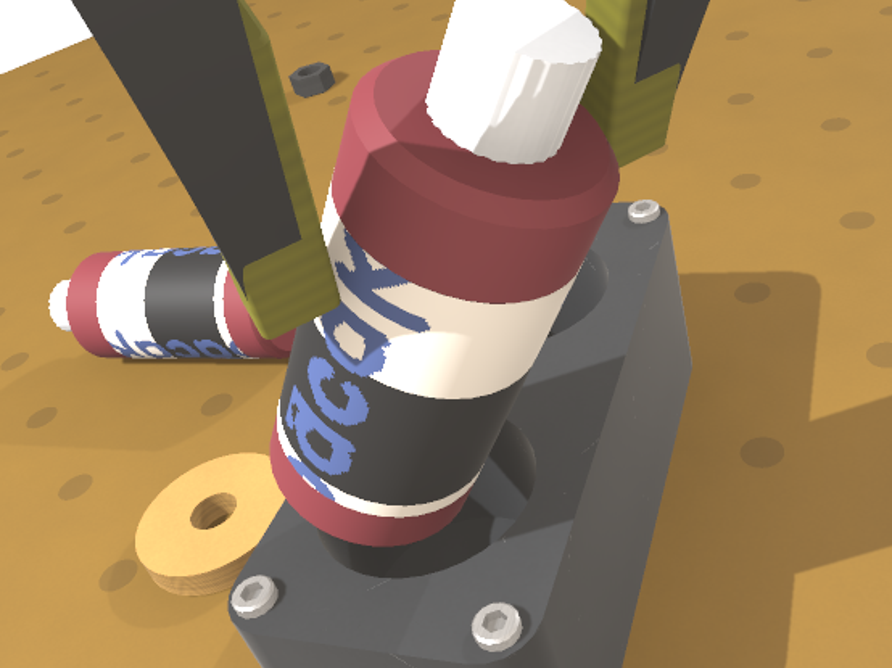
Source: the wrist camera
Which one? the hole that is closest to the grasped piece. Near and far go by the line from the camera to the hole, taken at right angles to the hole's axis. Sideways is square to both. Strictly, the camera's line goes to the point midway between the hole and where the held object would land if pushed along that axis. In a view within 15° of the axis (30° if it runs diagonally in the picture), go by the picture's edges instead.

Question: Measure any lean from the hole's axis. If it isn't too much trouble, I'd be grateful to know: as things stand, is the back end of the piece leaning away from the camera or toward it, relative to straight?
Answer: Toward
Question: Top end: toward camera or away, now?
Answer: toward
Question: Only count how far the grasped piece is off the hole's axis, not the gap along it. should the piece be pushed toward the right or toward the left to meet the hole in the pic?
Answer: toward the right
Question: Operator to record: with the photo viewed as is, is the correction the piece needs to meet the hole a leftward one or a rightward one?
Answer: Rightward
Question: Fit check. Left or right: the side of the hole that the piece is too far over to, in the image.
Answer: Left
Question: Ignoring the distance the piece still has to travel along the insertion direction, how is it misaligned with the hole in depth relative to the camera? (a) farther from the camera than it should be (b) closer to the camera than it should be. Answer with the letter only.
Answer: b
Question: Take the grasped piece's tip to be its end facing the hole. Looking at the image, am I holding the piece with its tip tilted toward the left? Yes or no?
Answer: Yes
